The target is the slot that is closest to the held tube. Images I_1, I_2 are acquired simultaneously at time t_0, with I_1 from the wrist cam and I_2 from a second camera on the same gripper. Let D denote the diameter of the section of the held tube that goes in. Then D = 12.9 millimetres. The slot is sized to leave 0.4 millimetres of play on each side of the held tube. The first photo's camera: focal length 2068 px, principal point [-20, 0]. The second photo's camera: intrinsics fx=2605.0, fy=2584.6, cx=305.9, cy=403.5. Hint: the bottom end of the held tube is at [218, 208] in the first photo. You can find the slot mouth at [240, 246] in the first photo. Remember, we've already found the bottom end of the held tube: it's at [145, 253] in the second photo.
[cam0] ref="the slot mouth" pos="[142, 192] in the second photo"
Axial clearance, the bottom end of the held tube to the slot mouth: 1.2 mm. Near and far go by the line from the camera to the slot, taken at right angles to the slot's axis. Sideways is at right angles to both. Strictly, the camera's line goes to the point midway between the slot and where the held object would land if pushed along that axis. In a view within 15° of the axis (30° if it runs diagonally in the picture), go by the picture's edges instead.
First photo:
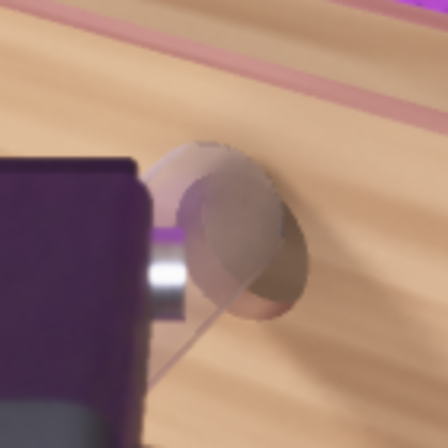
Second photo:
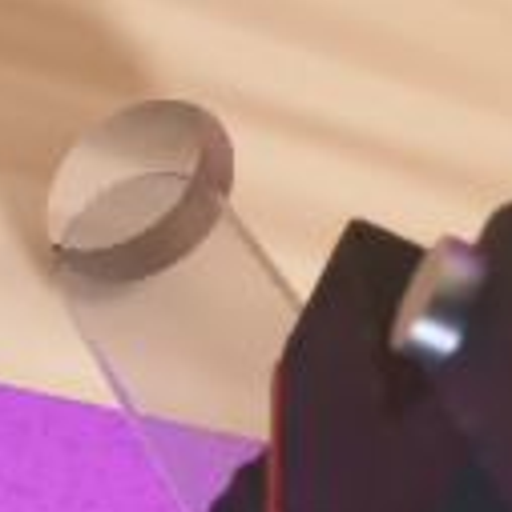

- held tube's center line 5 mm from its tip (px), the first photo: [195, 229]
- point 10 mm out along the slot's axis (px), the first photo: [175, 287]
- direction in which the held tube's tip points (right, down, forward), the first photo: [0.48, -0.28, 0.83]
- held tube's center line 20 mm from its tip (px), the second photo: [248, 408]
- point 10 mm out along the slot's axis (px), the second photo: [216, 270]
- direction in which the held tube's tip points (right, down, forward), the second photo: [-0.36, -0.51, 0.78]
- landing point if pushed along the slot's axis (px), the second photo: [136, 244]
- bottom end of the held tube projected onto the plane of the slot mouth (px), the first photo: [226, 203]
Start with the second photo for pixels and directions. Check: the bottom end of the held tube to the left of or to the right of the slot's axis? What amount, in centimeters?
left, 0.26 cm
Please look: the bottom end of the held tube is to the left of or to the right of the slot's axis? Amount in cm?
left, 0.26 cm
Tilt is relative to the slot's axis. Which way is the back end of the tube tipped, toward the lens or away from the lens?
Toward the lens
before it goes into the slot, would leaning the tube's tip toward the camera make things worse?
no
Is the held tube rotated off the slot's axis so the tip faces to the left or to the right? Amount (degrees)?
right, 5°
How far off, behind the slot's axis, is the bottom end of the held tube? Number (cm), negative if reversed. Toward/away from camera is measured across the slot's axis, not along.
0.30
